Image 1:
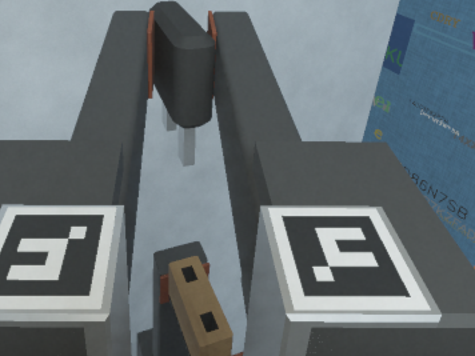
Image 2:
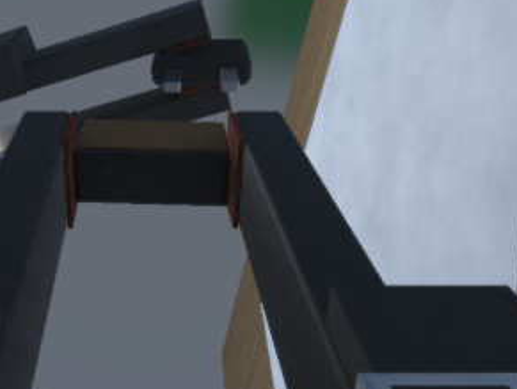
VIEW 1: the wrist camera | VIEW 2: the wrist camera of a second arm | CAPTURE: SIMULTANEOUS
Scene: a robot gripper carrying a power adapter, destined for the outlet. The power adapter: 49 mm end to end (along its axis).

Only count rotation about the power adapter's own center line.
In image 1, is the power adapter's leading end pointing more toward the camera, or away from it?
away
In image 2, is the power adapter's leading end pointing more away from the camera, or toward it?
toward
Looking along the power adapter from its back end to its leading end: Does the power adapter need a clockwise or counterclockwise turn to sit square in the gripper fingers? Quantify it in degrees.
clockwise, 15.6°
